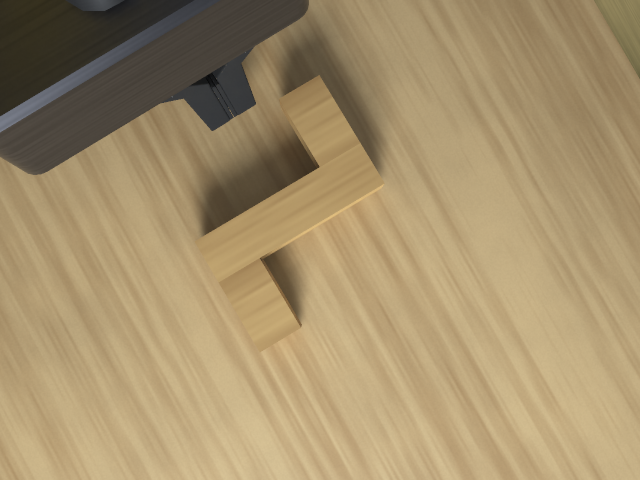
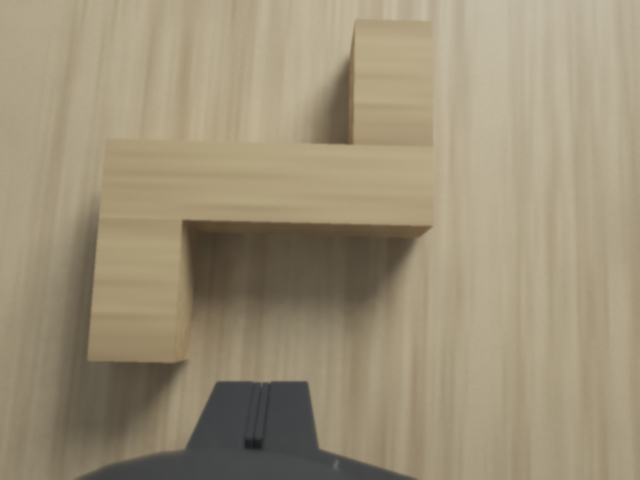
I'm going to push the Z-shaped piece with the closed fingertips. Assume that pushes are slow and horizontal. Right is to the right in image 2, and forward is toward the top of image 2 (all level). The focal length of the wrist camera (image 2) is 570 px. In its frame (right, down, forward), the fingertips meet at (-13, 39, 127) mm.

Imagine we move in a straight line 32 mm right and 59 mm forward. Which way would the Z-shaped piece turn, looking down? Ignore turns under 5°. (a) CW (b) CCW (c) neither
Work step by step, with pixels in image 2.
The push goes from (262, 413) to (401, 156).
In image 2, it goes mostly up.
The center of mass is at (271, 190).
The push's line passes right of the center of mass.
Pushing up, right of the center of mass, turns it counterclockwise.
Answer: b
